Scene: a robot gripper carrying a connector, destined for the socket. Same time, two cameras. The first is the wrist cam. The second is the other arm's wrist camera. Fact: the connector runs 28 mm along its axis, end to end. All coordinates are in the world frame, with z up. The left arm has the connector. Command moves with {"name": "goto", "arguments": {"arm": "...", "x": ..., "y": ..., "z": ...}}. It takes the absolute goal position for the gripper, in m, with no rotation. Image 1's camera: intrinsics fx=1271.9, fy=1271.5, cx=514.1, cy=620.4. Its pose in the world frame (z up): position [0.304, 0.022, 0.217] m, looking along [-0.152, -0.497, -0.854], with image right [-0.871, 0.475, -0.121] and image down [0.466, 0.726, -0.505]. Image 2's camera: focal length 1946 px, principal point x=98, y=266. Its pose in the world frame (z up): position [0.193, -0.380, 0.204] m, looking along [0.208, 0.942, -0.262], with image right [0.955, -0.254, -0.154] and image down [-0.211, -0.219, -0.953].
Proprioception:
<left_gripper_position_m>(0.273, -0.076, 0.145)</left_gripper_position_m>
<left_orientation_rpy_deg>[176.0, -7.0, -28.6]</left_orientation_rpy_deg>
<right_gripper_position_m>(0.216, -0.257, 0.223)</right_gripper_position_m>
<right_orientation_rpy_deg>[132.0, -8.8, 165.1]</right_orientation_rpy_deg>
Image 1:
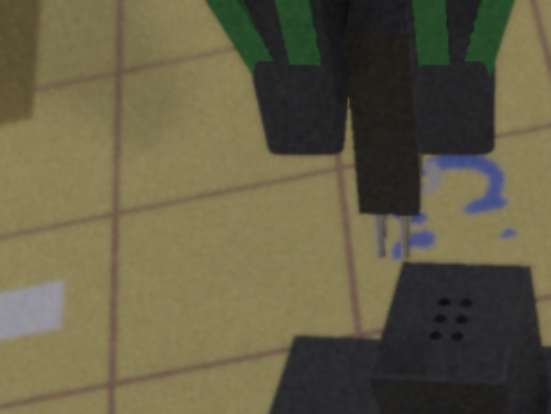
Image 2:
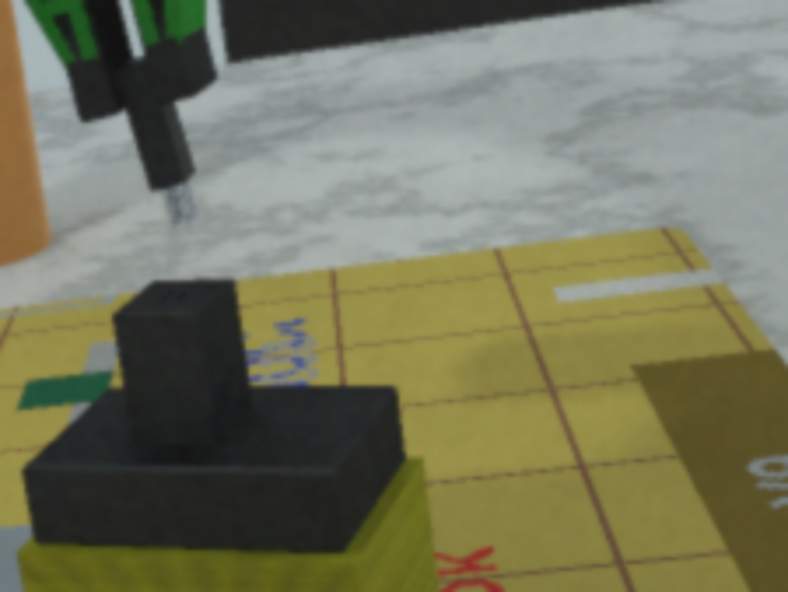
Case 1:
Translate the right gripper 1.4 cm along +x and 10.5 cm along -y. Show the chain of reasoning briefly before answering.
Now at (0.216, -0.257, 0.223)
Move by (0.014, -0.105, 0.000)
x: 0.216 + 0.014 = 0.230
y: -0.257 - 0.105 = -0.362
z: 0.223 + 0.000 = 0.223
Answer: {"name": "goto", "arguments": {"arm": "right", "x": 0.230, "y": -0.362, "z": 0.223}}
